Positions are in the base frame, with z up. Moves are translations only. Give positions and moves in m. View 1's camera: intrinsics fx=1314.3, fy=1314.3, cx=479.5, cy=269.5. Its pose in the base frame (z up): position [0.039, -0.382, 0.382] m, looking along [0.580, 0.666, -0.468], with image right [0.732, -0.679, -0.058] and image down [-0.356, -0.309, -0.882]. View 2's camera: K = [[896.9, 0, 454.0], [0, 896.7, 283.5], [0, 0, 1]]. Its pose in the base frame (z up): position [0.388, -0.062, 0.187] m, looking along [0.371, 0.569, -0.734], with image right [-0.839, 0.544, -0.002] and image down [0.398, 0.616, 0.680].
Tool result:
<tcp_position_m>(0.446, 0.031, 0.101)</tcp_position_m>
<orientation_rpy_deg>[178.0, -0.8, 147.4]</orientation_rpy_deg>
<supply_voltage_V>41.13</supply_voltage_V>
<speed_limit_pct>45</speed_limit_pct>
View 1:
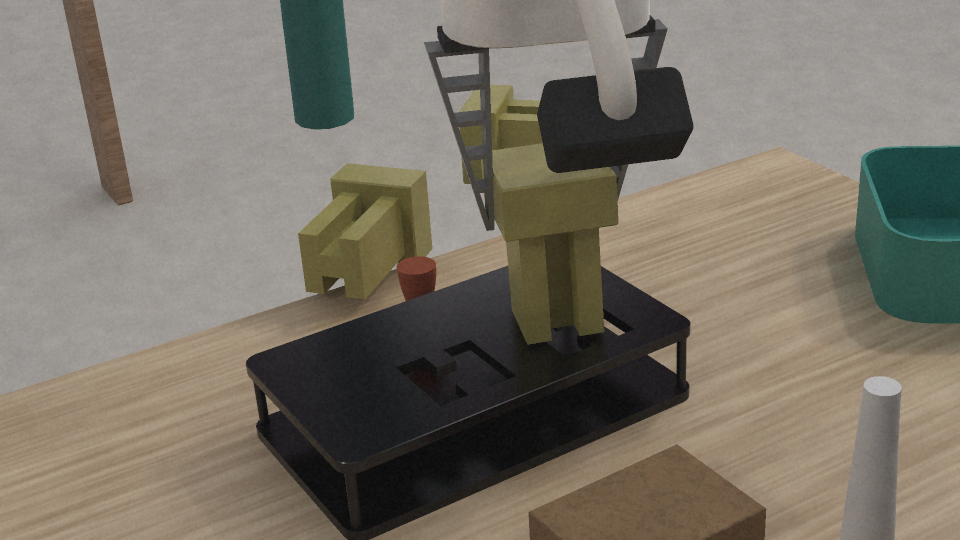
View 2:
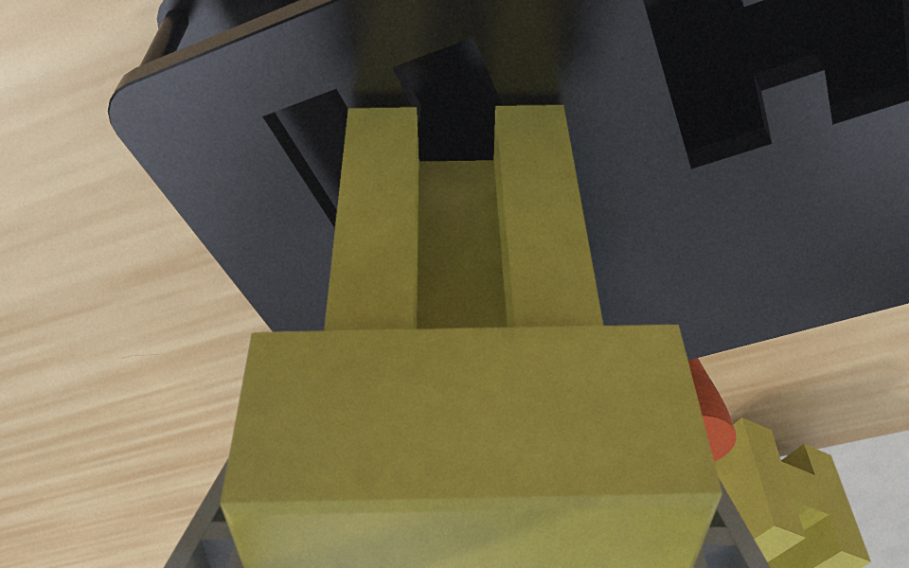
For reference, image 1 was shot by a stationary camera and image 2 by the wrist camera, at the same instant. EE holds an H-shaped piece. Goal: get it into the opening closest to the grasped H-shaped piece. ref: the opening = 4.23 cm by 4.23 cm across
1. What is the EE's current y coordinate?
0.031
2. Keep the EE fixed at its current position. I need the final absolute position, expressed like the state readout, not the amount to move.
(0.446, 0.031, 0.101)
